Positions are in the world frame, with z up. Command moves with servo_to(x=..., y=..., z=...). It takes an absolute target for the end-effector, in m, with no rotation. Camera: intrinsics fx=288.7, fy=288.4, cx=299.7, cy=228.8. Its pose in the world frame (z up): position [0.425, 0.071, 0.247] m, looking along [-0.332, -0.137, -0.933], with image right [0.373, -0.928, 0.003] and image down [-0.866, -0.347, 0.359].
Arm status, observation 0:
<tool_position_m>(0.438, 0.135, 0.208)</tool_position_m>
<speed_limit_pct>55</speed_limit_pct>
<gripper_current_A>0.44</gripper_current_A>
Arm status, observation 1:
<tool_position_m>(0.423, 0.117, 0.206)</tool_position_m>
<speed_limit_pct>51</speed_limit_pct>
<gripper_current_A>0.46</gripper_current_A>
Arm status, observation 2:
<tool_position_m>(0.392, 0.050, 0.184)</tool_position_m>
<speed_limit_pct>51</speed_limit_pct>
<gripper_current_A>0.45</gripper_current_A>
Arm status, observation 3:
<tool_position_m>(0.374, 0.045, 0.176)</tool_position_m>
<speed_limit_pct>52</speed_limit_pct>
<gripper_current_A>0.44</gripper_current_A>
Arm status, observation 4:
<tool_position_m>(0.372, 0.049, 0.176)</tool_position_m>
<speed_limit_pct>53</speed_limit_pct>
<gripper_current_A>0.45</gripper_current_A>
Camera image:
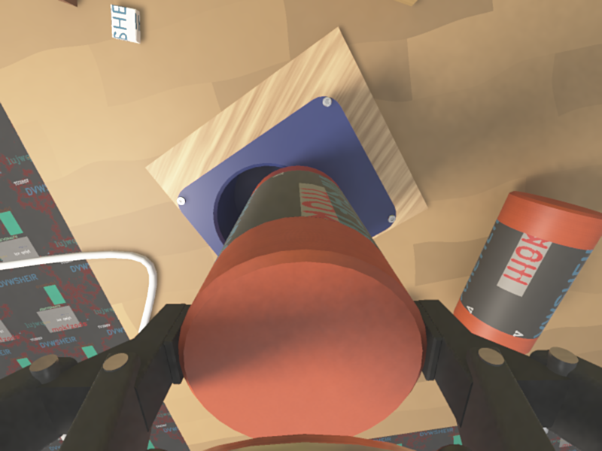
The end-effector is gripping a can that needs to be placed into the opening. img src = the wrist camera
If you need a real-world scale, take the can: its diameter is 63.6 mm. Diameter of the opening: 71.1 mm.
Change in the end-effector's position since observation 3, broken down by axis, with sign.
(-0.002, 0.004, 0.000)

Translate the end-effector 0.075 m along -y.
servo_to(x=0.372, y=-0.026, z=0.176)

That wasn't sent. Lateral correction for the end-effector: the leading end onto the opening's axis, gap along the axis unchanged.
servo_to(x=0.361, y=0.065, z=0.176)
